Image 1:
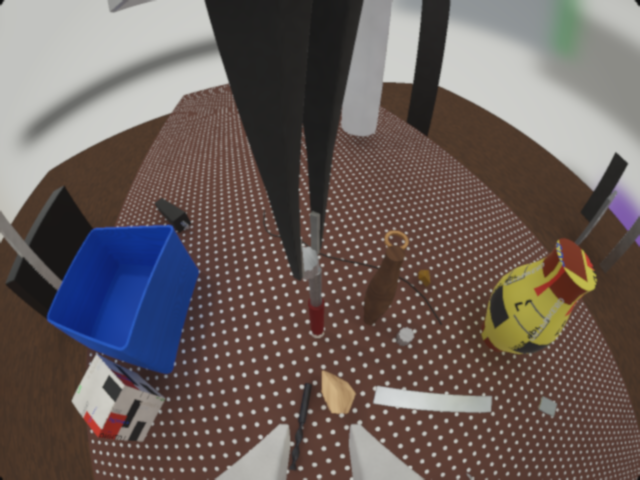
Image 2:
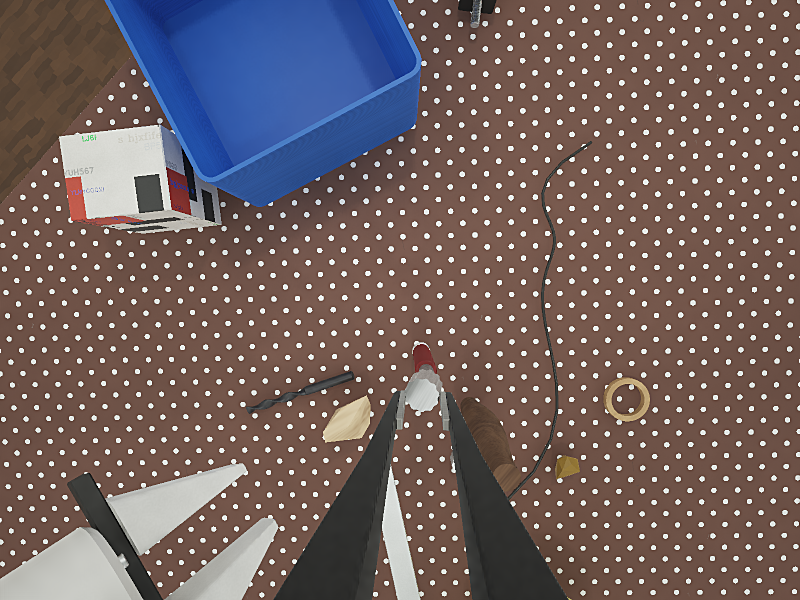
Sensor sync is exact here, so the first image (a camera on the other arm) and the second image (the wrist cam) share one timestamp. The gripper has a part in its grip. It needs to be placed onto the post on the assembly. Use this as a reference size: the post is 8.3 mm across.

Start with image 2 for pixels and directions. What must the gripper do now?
Tilt the part's back end 12° right, pivoting on its leading end. Shift the part 1.6 mm right and 4.4 mm farther from the camera. Then push it straight on.
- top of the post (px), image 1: (314, 269)
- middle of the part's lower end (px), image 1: (306, 268)
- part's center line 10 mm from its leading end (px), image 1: (305, 261)
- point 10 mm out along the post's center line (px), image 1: (314, 259)
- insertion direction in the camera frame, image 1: [0.01, 0.66, 0.75]
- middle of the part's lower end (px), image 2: (426, 384)
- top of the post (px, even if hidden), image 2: (431, 392)
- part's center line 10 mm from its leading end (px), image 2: (422, 392)
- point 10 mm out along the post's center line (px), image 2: (432, 398)
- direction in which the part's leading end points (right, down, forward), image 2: [0.22, -0.13, 0.97]
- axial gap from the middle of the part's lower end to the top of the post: 1.7 mm
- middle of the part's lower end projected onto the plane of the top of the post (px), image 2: (425, 383)
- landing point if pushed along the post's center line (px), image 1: (306, 269)
